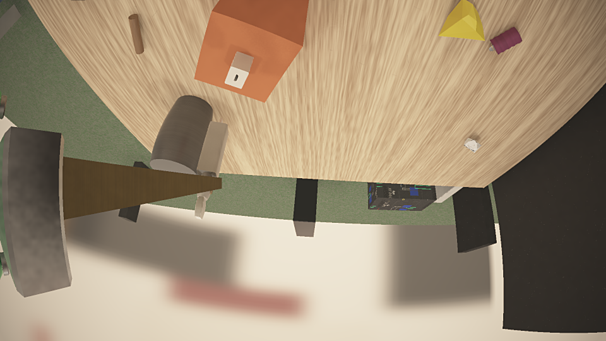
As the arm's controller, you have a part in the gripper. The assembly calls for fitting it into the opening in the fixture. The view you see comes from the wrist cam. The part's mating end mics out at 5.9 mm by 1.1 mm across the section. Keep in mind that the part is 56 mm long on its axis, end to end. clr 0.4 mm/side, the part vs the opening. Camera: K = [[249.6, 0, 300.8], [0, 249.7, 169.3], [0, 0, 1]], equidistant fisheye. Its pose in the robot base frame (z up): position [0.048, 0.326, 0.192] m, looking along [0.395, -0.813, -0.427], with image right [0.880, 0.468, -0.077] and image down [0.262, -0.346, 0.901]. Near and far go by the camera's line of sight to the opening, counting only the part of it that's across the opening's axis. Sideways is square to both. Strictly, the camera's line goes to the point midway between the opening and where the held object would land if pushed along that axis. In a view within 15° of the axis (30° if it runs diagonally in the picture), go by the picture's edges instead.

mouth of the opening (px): (236, 78)
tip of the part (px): (221, 120)
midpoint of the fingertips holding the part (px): (209, 182)
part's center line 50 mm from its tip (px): (200, 205)
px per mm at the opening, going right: 1.6
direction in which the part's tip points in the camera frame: [0.08, -0.91, 0.40]
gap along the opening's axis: 31.9 mm
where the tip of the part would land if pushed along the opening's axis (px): (234, 80)
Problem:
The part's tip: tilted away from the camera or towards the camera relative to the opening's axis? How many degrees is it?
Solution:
towards, 2°
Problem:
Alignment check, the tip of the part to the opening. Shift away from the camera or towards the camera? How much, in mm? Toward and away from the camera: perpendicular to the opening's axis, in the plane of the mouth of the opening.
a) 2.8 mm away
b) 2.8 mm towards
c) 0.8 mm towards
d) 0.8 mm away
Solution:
b
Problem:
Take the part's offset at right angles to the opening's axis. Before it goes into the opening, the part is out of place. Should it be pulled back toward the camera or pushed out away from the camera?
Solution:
Pulled back
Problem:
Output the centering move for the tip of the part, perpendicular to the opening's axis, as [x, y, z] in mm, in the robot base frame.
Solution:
[0.4, 2.8, 0.0]
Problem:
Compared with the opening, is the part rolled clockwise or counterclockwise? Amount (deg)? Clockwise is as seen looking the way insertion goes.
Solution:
Hard to tell from this view: probably between 7° clockwise and 30° counterclockwise. I'd look again from closer, or from another side.
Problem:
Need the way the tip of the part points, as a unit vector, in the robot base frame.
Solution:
[-0.01, 0.03, -1.00]
